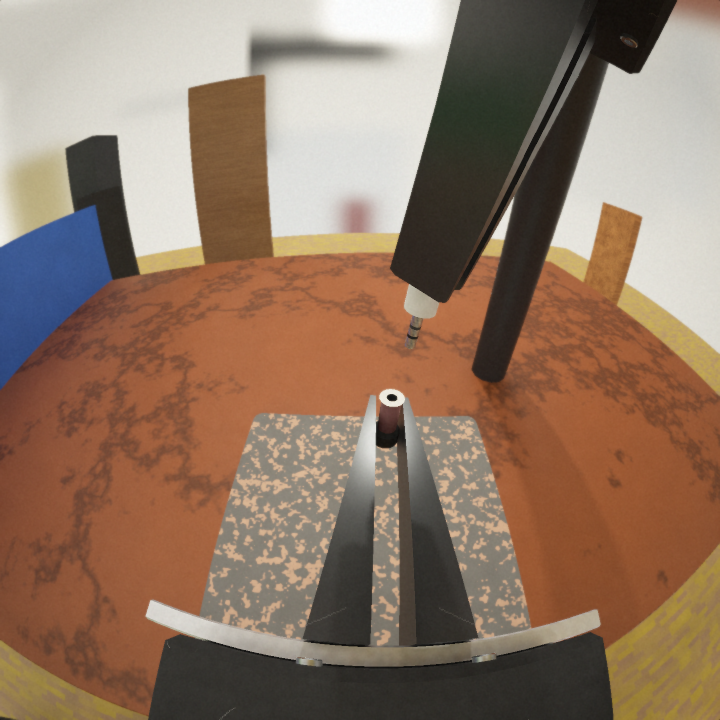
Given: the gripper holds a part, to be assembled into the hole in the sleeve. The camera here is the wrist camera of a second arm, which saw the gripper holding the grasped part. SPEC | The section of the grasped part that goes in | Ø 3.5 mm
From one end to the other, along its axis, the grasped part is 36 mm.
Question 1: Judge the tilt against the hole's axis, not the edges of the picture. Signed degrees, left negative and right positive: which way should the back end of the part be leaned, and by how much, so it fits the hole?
-5°
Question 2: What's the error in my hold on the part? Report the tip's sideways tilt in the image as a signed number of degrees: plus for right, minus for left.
-5°
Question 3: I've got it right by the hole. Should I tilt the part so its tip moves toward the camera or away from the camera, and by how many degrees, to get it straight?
Tip toward the camera, 4°
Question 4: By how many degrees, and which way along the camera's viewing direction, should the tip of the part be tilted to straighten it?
4° toward the camera
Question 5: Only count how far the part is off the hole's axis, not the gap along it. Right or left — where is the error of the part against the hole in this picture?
Right
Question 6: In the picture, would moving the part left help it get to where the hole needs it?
Yes
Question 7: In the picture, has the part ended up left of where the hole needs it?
No
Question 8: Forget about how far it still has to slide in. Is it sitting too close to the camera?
No
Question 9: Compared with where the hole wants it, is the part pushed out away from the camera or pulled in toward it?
Pushed out
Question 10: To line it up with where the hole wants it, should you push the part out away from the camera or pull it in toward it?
Pull in
